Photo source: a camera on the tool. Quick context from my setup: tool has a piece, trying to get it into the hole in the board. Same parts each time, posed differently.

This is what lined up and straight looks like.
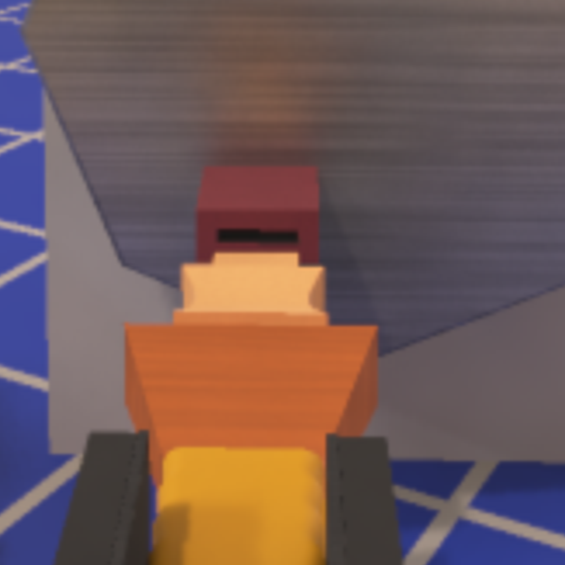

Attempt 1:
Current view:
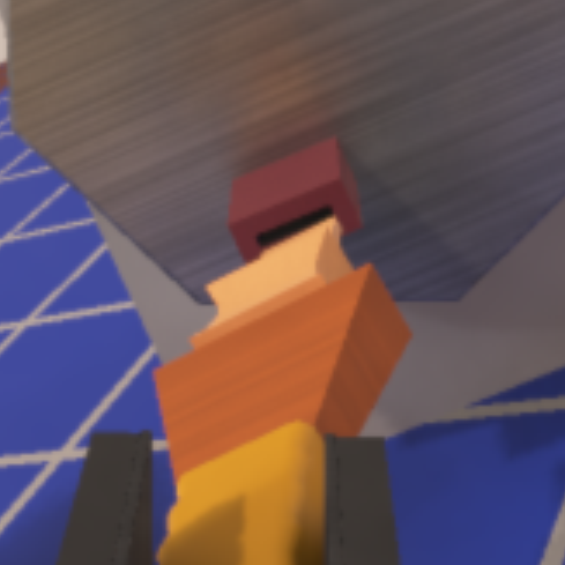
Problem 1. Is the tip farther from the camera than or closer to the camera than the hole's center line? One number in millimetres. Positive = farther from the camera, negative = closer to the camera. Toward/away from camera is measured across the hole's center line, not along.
-1

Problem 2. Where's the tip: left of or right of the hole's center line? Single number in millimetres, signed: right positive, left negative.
1

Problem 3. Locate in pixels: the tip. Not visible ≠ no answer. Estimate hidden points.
(301, 239)

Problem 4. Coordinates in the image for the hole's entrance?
(295, 226)

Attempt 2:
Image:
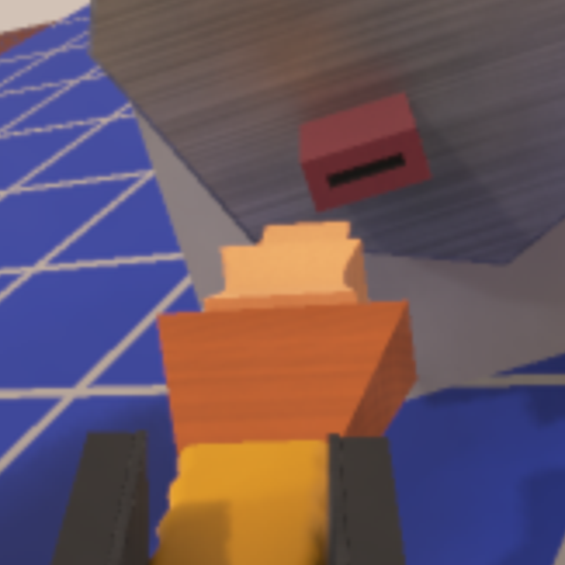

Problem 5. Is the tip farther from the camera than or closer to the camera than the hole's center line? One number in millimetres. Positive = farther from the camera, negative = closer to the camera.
2

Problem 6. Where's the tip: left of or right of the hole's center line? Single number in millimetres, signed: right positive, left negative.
-8

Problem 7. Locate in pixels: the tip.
(308, 229)

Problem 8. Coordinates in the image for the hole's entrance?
(366, 170)

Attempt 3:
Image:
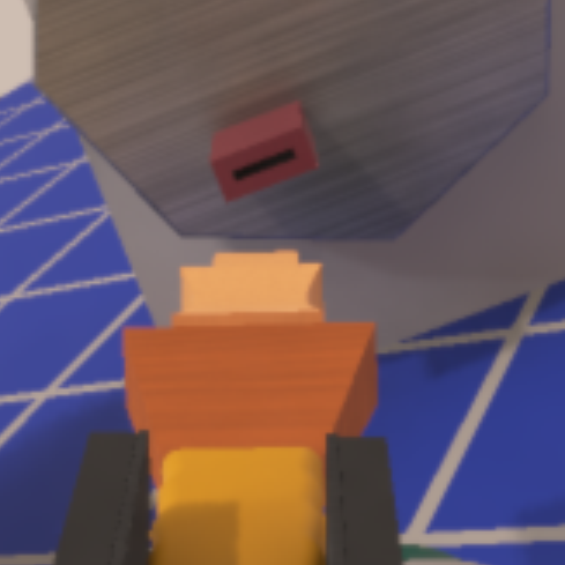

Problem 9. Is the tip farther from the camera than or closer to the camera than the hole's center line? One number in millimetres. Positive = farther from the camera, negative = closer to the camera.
-3

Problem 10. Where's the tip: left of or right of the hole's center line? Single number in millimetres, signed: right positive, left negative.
-1

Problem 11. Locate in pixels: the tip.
(256, 258)

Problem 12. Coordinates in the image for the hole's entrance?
(264, 164)

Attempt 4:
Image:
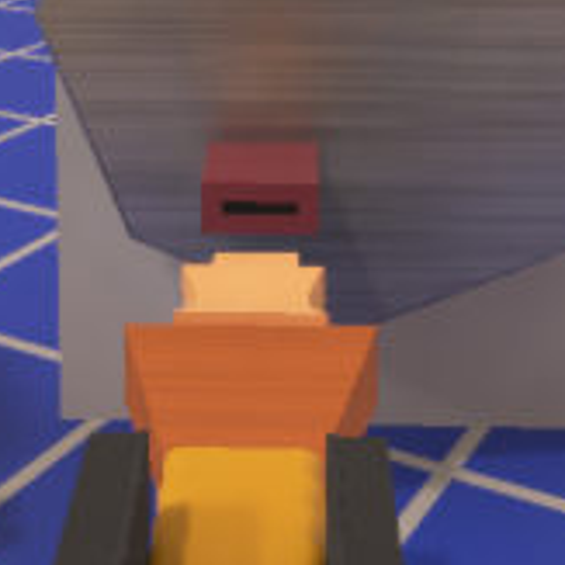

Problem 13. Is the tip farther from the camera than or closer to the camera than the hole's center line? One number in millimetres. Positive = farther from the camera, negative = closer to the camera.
0

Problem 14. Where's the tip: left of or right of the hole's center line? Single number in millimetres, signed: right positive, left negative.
0

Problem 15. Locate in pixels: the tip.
(256, 258)

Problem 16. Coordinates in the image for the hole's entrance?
(259, 208)

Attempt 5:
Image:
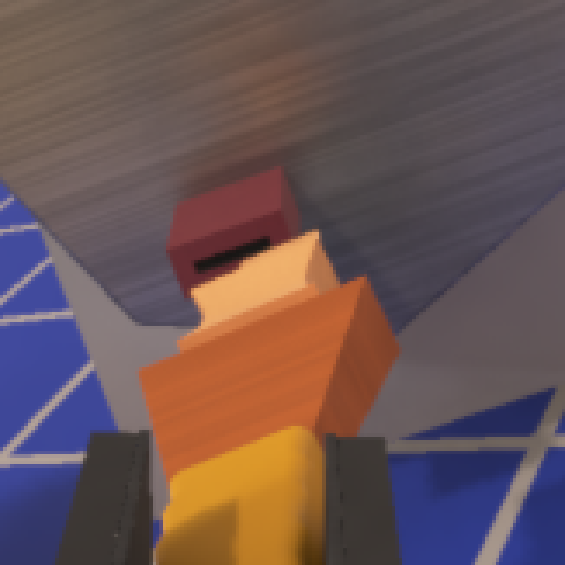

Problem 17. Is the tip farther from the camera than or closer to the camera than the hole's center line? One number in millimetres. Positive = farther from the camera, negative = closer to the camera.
-4

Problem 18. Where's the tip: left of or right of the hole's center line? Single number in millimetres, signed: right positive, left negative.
6

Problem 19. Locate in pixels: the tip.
(282, 251)

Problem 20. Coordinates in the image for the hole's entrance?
(232, 255)

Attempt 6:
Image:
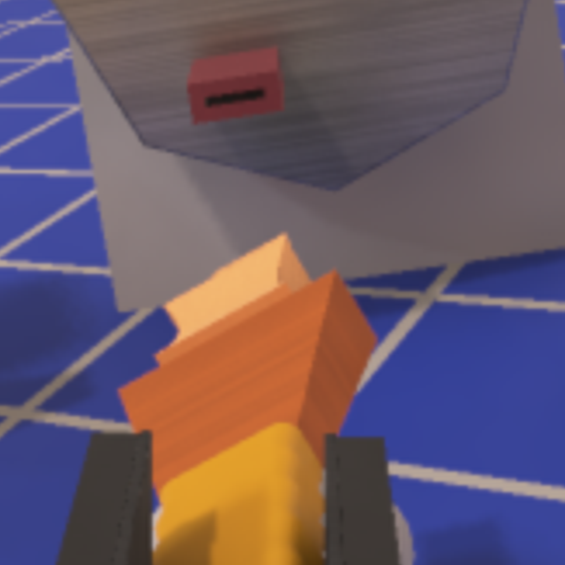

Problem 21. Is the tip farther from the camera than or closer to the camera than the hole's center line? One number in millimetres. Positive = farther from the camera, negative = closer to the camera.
0

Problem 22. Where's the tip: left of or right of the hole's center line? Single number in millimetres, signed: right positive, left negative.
5

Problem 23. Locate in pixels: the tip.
(252, 258)

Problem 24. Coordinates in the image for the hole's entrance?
(234, 97)

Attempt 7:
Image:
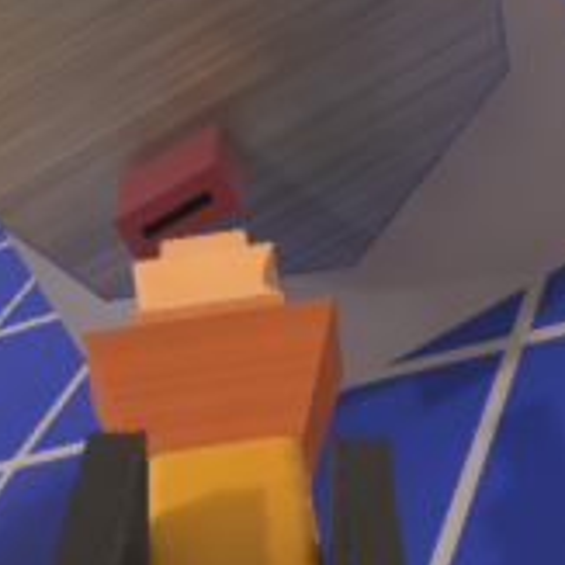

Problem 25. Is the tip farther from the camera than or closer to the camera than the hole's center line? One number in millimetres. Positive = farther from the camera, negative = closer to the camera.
-2

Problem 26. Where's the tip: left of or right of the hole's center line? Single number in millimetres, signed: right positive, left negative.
3

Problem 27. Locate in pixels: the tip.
(203, 241)

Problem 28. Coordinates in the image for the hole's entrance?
(177, 214)
